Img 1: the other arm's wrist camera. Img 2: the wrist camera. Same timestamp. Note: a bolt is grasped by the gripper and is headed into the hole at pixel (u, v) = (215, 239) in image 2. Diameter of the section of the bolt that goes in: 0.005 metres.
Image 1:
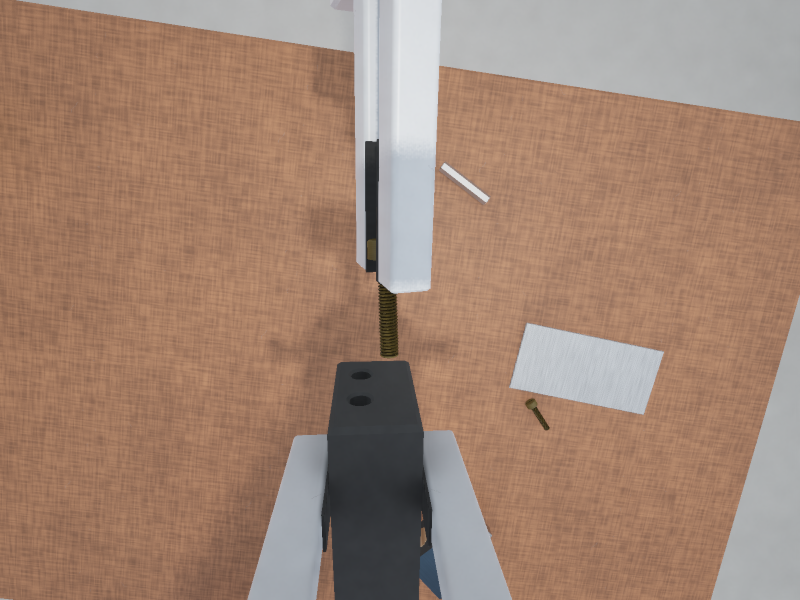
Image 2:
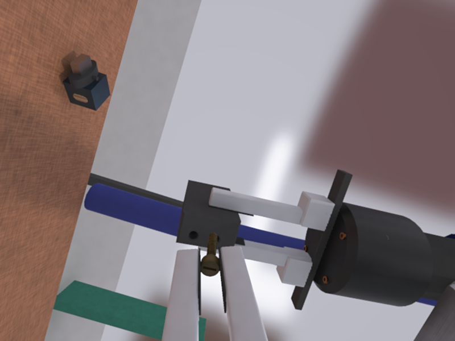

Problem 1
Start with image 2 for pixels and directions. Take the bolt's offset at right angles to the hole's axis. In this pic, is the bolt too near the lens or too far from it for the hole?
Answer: Too near
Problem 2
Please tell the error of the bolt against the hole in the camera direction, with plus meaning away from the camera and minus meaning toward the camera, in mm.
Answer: -8.4 mm
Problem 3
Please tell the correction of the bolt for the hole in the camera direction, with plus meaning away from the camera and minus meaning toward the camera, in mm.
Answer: +8.4 mm
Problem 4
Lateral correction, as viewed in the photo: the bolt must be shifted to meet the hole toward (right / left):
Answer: Right
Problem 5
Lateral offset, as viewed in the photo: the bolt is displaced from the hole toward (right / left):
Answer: Left
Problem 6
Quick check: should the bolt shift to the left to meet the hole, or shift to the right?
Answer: It should shift to the right.
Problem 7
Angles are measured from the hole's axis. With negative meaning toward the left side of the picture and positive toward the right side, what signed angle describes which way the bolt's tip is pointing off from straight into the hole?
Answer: +5°
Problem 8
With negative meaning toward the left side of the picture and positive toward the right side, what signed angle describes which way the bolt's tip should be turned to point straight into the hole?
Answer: -5°
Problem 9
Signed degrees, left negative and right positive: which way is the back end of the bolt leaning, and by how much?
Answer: -5°
